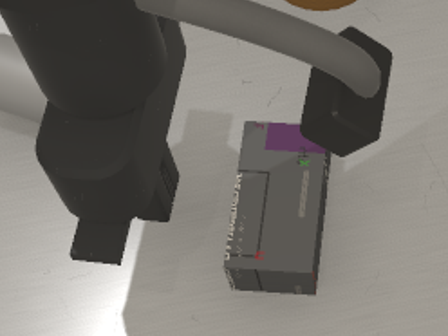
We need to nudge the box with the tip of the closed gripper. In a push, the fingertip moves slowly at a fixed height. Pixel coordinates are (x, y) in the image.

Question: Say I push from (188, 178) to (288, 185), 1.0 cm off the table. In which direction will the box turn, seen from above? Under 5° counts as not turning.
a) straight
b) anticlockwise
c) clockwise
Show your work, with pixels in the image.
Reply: In the image, it goes mostly right.
The center of mass is at (280, 207).
The push's line passes above the center of mass.
Pushing right, above the center of mass, turns it clockwise.
Answer: c
